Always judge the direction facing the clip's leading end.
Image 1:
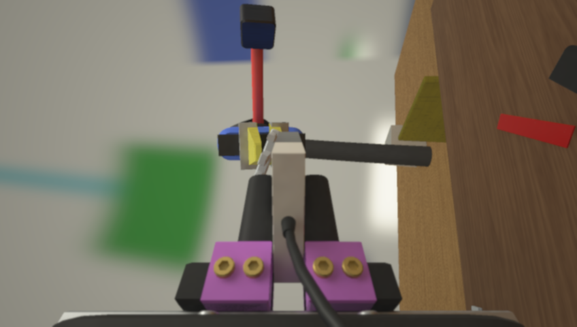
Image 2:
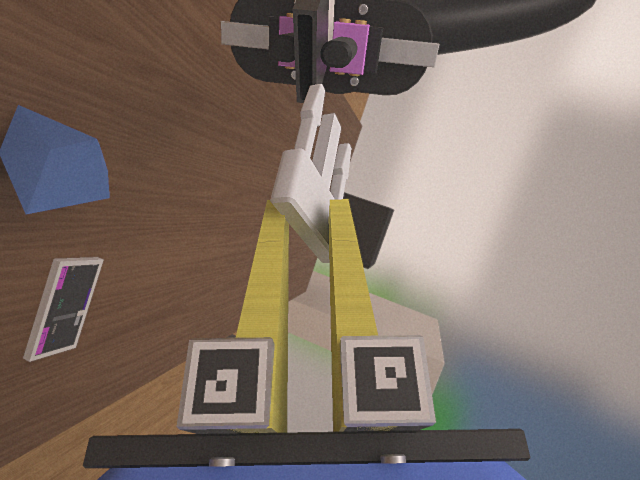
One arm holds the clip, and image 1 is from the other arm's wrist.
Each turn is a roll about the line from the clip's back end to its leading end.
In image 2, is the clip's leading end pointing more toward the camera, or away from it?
away

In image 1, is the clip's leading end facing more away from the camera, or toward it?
toward

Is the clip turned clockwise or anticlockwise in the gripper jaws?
clockwise
